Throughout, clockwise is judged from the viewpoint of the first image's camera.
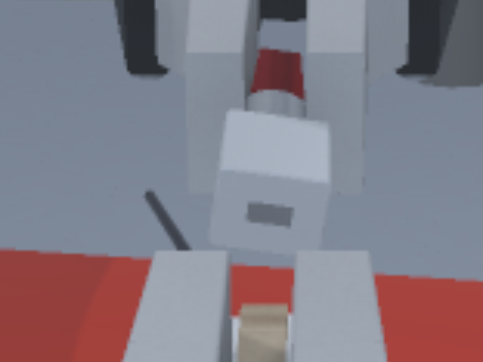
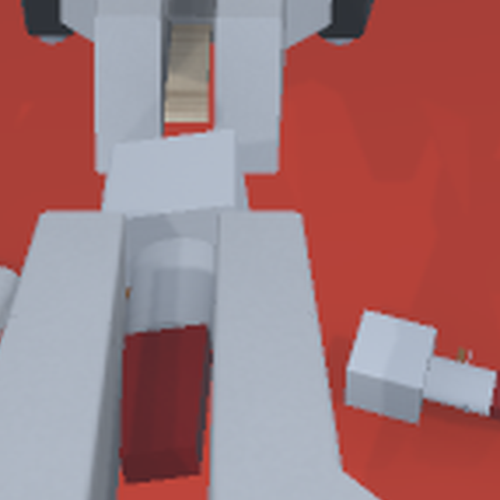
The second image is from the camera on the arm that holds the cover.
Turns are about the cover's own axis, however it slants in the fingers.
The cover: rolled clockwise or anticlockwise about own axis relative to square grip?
Clockwise
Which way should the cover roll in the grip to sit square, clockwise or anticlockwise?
Anticlockwise
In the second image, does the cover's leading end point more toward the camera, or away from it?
Away
